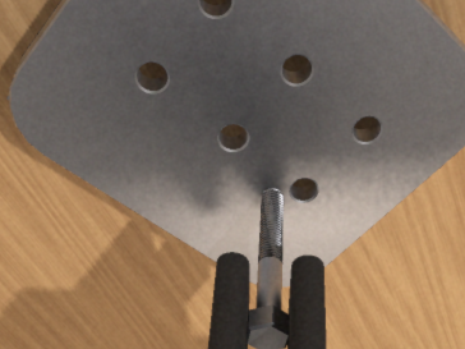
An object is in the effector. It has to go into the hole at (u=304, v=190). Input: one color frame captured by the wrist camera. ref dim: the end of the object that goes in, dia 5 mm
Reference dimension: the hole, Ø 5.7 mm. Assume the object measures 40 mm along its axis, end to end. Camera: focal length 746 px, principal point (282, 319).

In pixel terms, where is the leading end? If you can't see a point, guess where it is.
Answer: (272, 196)
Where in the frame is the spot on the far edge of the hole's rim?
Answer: (305, 201)
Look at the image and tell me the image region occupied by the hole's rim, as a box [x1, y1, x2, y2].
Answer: [290, 179, 317, 201]
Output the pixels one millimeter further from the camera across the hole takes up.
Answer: 3.9
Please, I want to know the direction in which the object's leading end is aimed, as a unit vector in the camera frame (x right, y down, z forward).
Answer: [0.02, -0.76, 0.64]
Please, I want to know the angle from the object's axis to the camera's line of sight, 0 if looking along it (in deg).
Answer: 41
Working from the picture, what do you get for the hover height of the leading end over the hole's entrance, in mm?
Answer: 0.5
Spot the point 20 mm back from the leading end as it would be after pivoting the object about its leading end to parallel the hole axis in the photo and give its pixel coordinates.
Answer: (281, 254)
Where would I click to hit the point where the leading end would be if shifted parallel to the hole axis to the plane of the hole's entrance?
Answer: (272, 195)
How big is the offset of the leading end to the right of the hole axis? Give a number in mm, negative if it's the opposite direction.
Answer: -6.9
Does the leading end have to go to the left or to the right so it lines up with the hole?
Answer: right
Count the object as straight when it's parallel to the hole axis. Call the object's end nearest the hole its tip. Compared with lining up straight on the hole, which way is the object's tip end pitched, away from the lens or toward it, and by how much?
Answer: Toward the lens, 5°
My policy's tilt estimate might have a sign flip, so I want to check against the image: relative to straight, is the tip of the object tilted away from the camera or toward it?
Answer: The tip is tilted toward the camera.
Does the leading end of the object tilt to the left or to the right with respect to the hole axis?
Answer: right
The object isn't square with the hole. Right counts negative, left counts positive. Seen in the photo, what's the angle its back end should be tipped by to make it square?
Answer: -7°
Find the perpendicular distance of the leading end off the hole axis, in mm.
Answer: 6.9
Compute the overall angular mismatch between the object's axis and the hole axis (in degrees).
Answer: 9
